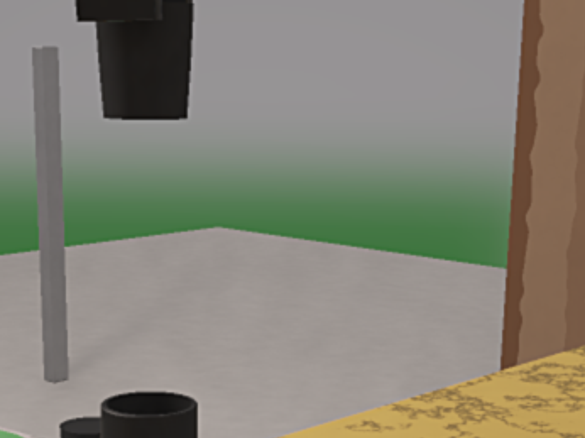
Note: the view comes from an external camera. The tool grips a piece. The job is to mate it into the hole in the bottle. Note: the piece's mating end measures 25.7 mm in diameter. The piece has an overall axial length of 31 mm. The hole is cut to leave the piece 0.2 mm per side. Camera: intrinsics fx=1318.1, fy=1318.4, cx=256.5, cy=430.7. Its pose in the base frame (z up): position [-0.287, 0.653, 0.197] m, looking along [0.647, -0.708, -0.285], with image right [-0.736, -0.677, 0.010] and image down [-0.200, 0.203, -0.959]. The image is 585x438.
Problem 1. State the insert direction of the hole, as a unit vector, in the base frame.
[0.00, 0.00, -1.00]
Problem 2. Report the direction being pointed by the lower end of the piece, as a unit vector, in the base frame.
[0.00, 0.00, -1.00]
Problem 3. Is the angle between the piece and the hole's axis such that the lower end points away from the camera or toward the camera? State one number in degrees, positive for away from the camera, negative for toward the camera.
0
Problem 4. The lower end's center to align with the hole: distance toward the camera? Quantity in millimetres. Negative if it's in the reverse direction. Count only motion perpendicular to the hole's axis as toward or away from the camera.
0.1
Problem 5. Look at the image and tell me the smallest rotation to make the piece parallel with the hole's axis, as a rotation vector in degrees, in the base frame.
[0, 0, 0]
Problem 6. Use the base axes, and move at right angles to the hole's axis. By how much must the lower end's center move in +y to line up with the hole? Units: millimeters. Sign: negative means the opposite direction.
0.1
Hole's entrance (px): [149, 403]
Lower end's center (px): [145, 117]
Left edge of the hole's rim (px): [105, 403]
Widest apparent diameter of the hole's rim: 87 px
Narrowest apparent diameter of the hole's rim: 23 px
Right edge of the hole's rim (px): [192, 402]
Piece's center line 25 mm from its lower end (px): [144, 24]
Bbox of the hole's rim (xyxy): [105, 392, 192, 415]
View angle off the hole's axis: 75°
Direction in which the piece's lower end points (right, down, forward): [-0.01, 0.96, 0.28]
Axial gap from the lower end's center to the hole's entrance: 82.7 mm
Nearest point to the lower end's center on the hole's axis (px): [145, 117]
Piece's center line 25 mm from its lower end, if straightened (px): [144, 24]
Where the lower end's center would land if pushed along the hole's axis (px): [149, 403]
